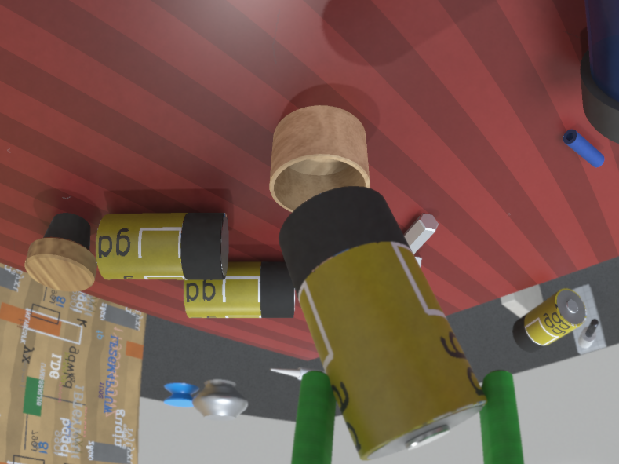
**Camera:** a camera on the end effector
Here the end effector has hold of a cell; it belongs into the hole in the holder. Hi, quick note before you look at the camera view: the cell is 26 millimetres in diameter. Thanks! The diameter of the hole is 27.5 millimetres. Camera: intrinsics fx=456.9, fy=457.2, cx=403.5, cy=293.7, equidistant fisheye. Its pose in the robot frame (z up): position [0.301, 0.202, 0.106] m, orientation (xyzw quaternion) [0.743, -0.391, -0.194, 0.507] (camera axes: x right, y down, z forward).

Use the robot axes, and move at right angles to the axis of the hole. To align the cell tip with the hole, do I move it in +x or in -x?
-x
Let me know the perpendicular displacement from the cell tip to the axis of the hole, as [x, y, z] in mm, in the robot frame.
[-20.5, -8.4, 0.0]
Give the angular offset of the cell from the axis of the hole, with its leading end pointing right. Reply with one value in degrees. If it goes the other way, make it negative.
-17
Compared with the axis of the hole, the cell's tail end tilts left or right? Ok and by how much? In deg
Right, 17°
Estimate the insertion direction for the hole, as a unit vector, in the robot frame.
[0.00, 0.00, -1.00]
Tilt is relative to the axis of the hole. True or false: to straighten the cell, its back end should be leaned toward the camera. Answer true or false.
false
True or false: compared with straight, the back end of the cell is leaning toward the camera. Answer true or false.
true
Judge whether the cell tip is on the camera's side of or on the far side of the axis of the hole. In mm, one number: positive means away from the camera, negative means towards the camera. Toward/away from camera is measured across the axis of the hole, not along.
-21.9
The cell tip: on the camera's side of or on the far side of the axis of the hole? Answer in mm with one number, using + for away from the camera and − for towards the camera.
-21.9
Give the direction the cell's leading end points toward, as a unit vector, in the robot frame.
[-0.20, 0.22, -0.95]
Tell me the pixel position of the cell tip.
(333, 225)
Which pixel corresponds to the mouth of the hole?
(319, 188)
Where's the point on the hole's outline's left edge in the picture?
(274, 190)
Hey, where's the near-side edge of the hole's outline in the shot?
(318, 158)
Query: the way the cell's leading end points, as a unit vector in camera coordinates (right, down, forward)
[-0.40, -0.83, 0.39]
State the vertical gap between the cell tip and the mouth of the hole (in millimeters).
27.8 mm
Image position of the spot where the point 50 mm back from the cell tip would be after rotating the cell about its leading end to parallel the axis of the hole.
(347, 454)
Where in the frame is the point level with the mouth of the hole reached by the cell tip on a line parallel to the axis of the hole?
(331, 137)
